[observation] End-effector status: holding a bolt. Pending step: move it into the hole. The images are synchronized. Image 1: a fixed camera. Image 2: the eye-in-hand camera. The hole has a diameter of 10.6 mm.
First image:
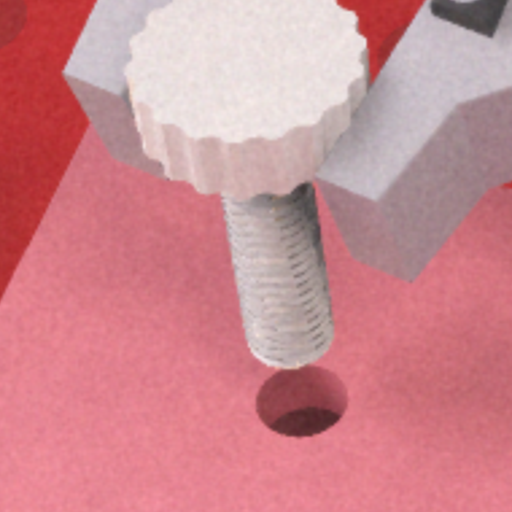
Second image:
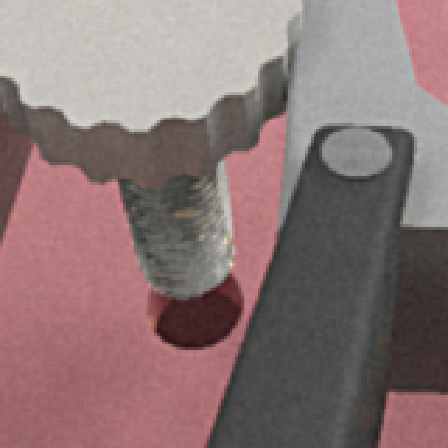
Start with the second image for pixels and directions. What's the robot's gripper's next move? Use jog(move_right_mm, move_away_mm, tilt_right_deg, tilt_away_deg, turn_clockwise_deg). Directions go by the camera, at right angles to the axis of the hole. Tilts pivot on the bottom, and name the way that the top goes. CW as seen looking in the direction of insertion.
jog(-0.1, -0.2, 0, 0, 0)
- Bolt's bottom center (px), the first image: (291, 336)
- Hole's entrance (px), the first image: (302, 400)
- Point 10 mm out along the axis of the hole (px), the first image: (293, 345)
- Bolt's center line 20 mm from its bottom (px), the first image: (271, 216)
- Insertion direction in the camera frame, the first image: [0.00, 0.63, 0.78]
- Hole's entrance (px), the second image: (195, 304)
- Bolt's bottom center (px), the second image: (186, 255)
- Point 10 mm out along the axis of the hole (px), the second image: (187, 264)
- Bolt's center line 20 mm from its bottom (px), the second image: (168, 156)
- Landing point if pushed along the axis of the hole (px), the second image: (195, 302)
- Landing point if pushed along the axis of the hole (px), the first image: (301, 402)
